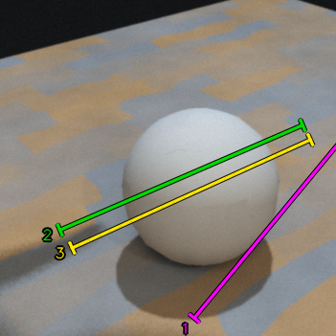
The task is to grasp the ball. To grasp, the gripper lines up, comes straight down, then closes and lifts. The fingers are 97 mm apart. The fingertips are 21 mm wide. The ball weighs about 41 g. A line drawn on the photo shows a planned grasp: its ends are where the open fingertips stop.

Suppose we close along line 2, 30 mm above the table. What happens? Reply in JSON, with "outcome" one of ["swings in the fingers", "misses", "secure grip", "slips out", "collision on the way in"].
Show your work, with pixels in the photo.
Open fingertips: (59, 230) and (302, 125)
Way in: clear.
The fingers overlap it by 20 mm from their tips.
Width at the pads: 49 mm
Once gripped, the pads press on it about 10° from head-on.
Weight: about 41 g
Center of mass: (201, 186), 2 mm horizontally from the middle of where it's gripped
The pads can hold that.
Answer: {"outcome": "secure grip"}
